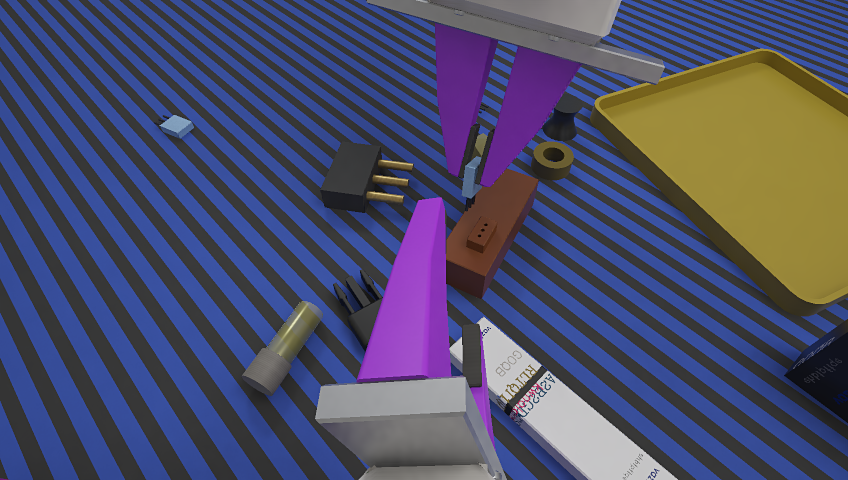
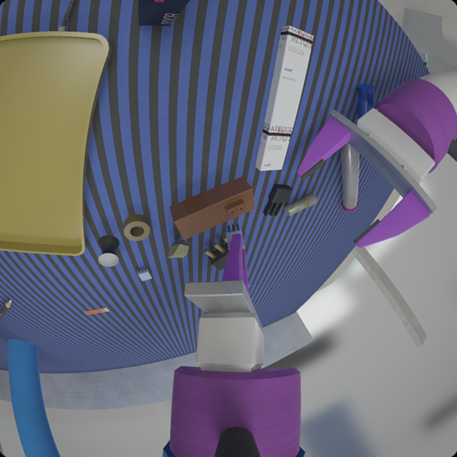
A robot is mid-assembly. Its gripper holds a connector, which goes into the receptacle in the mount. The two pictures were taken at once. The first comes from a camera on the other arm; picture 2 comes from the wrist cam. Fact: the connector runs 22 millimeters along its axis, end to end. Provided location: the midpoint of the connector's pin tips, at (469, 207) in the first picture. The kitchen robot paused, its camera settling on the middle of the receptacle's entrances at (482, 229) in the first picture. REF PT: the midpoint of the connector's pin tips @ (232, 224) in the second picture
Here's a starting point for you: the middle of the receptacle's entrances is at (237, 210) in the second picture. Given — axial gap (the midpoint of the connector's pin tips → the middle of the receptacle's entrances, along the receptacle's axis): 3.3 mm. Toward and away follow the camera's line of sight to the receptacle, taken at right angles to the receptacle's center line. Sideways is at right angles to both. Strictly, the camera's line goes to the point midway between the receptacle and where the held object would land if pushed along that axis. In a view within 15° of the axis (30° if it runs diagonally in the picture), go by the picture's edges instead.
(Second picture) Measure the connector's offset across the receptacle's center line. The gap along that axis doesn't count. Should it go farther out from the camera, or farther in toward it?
Farther in toward the camera, 7.8 mm.
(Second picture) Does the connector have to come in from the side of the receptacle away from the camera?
Yes
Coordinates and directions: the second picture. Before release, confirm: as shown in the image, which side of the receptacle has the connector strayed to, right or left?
Left
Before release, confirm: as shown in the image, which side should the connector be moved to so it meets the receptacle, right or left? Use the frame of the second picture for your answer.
Right
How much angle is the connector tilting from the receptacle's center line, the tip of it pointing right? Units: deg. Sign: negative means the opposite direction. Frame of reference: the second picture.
18
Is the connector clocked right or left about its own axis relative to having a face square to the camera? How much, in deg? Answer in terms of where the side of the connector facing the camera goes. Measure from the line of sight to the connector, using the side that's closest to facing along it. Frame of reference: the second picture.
Hard to tell from this view: somewhere between 19° left and 13° right. A closer look or another angle would help.
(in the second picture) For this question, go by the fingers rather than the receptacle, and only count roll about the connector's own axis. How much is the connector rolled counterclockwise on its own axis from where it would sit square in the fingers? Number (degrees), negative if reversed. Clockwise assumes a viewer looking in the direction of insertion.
-4
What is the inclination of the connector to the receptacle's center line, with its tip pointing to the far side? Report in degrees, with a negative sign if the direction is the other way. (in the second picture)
-1
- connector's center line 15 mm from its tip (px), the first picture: (473, 176)
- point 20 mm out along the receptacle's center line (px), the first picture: (487, 198)
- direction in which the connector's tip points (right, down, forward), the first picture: [-0.07, 0.81, 0.58]
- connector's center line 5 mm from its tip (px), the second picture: (233, 230)
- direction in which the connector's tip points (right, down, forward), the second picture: [-0.11, -0.82, 0.57]
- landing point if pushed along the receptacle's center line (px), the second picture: (231, 222)
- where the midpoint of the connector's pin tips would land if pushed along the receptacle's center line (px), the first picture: (469, 212)
